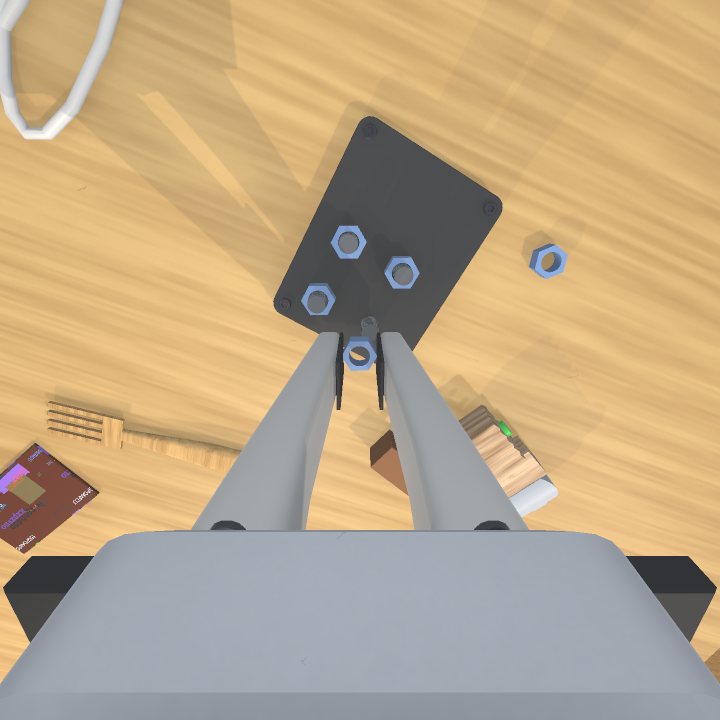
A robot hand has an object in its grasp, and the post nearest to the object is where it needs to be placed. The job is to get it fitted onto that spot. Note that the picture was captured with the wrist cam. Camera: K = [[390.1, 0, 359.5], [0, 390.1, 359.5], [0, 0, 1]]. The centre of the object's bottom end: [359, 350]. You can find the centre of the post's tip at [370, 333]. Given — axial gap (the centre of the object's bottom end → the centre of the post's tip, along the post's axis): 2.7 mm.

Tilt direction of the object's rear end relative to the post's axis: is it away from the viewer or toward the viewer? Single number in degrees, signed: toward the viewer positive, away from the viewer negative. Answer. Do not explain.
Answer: 0
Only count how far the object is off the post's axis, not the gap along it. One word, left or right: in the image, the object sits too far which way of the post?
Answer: left
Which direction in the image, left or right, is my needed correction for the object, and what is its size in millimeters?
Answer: Right, 4.7 mm
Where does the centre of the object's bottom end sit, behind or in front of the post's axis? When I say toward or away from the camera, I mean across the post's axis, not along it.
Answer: behind
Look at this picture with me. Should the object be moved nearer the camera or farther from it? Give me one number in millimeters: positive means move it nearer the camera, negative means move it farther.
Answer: +6.7 mm
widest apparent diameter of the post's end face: 18 px
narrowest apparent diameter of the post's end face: 17 px
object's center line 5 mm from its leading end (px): [359, 354]
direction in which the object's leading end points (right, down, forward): [0.02, -0.36, 0.93]
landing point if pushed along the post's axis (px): [359, 348]
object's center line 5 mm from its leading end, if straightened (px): [359, 354]
